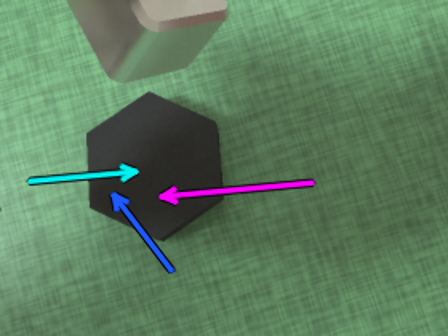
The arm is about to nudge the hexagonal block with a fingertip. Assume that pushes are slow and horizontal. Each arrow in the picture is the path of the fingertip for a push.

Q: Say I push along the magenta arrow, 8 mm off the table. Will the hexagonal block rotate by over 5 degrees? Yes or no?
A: Yes
